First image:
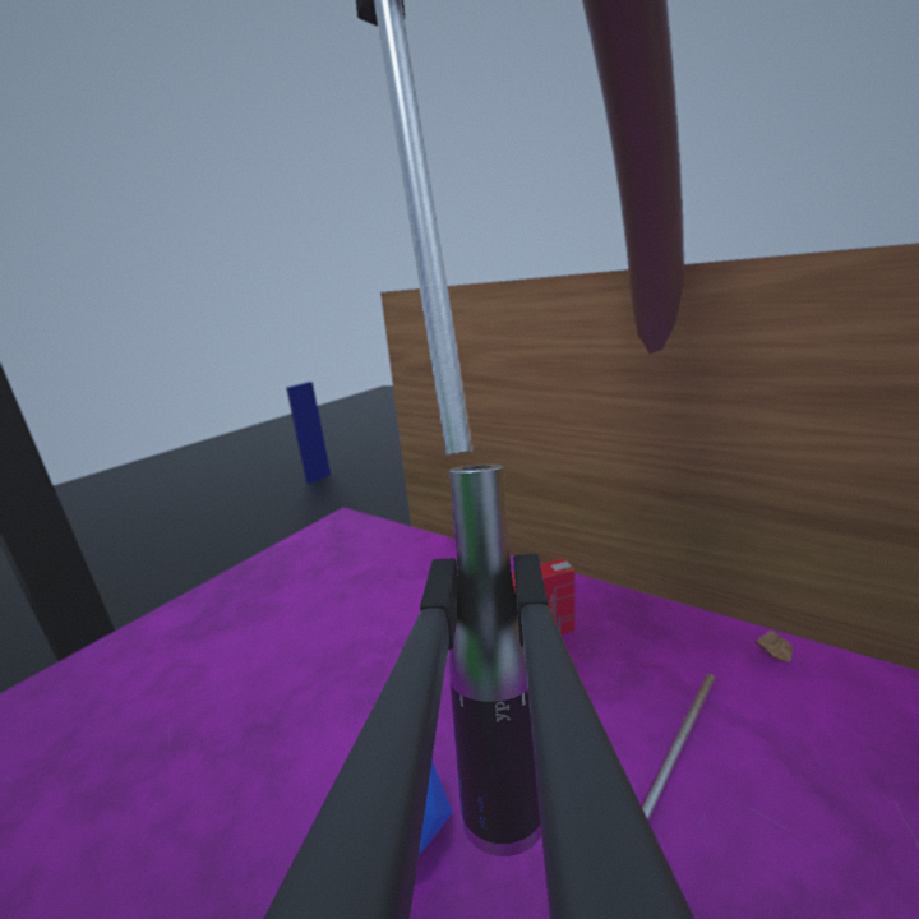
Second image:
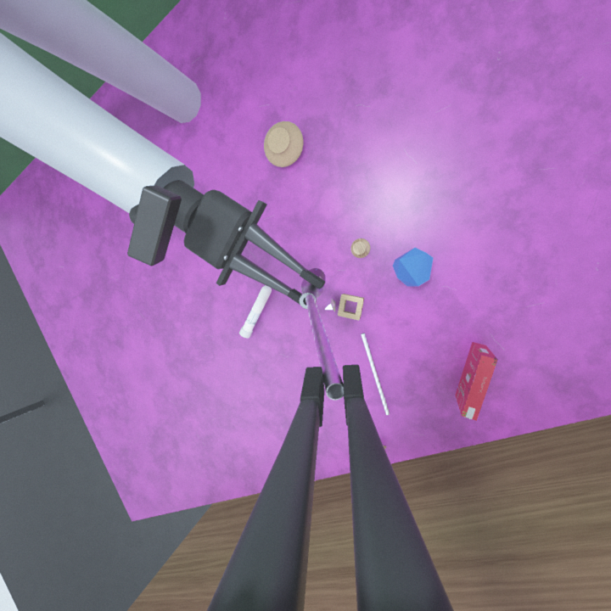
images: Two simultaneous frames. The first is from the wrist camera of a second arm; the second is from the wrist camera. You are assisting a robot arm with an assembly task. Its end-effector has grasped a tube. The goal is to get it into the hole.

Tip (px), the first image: (460,452)
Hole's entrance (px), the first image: (476,467)
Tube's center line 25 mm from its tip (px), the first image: (446,367)
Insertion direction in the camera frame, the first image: [0.08, 0.99, 0.09]
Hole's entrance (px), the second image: (307,301)
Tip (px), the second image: (309,298)
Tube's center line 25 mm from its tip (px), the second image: (311,306)
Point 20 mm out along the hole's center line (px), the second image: (305,307)
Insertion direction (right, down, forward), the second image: [0.10, -0.28, 0.95]
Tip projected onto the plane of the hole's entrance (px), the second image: (310,297)
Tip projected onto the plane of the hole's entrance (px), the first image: (461,468)
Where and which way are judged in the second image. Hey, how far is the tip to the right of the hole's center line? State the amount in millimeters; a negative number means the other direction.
1.2
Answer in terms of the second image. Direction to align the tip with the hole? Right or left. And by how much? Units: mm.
1.2 mm left
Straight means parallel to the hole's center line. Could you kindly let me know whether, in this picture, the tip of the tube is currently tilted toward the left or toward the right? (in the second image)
The tip is tilted toward the left.
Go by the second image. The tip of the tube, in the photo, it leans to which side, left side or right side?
left
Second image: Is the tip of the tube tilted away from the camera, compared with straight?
Yes
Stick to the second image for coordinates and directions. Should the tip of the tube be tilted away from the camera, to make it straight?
No
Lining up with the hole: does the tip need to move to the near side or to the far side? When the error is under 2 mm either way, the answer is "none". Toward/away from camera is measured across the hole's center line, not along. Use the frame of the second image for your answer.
Far side
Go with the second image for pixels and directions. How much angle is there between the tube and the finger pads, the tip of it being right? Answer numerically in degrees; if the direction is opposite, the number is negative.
-9
